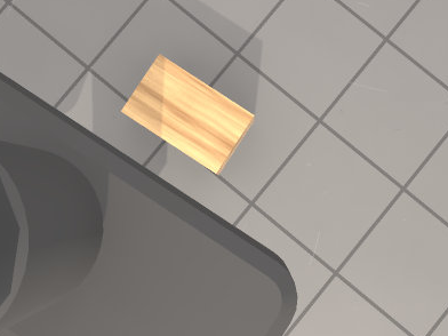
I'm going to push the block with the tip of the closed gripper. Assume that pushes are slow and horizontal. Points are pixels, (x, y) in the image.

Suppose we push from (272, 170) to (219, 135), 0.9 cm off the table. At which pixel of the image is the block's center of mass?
(189, 116)

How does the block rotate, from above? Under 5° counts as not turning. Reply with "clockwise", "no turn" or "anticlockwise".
no turn
